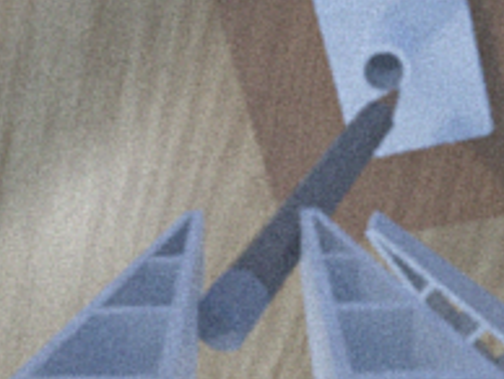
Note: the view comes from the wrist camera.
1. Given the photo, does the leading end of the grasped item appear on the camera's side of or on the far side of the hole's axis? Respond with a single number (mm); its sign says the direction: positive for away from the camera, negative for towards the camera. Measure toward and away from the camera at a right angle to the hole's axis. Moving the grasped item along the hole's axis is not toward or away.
1.5

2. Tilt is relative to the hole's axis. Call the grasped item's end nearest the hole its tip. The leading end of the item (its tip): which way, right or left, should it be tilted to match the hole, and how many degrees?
Left, 14°

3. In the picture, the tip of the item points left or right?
right

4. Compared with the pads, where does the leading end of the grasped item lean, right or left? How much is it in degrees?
Right, 25°

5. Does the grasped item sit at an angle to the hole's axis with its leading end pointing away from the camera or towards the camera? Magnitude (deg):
Towards, 5°
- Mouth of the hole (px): (383, 71)
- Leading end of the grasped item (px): (400, 85)
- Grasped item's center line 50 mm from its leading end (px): (345, 158)
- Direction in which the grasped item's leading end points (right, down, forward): [0.42, -0.39, 0.82]

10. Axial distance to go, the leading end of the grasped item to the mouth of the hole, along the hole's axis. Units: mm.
Hard to tell at this size: probably 4 to 30 mm. A closer look would help.
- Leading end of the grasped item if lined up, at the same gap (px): (382, 79)
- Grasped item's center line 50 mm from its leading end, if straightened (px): (397, 148)
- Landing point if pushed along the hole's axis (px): (401, 77)
